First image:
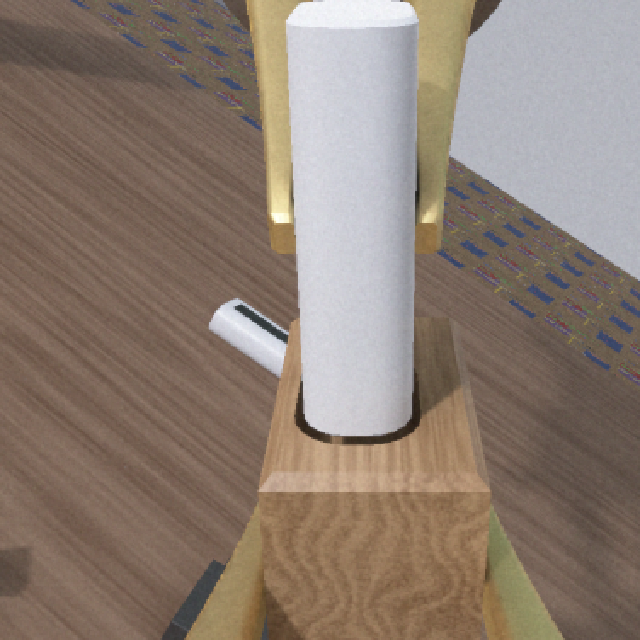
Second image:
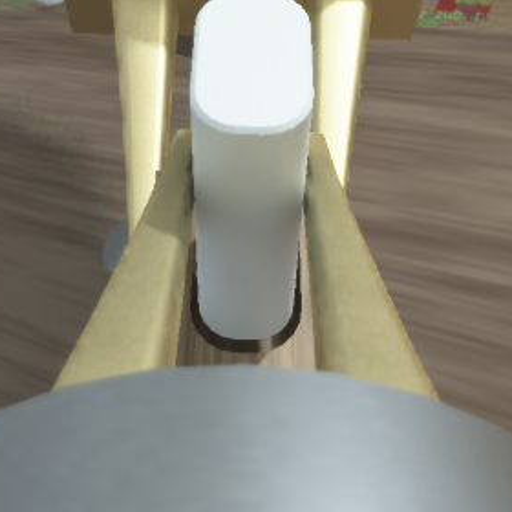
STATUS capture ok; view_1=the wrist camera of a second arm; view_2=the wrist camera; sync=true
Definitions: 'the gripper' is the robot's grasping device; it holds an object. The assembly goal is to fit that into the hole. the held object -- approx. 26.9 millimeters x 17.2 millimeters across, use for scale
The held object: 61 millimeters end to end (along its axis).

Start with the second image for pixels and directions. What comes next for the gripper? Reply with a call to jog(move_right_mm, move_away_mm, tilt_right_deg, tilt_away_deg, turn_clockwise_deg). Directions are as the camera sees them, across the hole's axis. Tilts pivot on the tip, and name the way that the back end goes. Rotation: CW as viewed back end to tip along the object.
jog(0.0, -0.5, 0, 0, 0)
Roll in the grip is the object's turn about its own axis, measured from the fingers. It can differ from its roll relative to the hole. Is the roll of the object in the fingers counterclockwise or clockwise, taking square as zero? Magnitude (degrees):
0 deg
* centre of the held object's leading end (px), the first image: (358,395)
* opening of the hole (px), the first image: (358,394)
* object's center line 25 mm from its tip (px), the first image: (356,254)
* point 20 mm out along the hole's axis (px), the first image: (357,284)
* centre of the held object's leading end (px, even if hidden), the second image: (246,271)
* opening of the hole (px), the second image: (246,273)
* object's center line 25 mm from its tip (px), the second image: (248,195)
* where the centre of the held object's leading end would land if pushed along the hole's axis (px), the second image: (246,271)
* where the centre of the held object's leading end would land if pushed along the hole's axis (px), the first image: (358,396)
